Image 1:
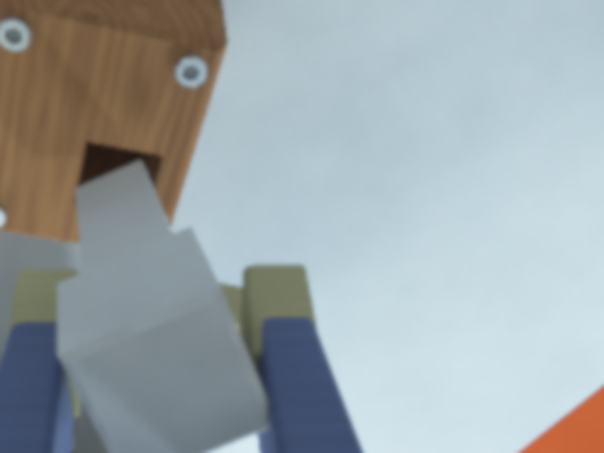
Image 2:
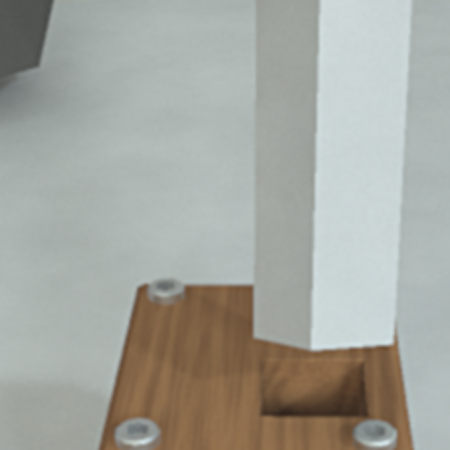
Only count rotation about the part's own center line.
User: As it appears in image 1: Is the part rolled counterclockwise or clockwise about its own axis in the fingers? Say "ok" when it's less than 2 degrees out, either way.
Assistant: Counterclockwise

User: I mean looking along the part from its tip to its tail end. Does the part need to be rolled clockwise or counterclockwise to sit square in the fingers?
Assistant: Counterclockwise

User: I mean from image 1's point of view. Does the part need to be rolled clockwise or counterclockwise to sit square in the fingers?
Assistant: Clockwise

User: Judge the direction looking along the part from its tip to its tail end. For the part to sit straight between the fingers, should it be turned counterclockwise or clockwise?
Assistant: Counterclockwise
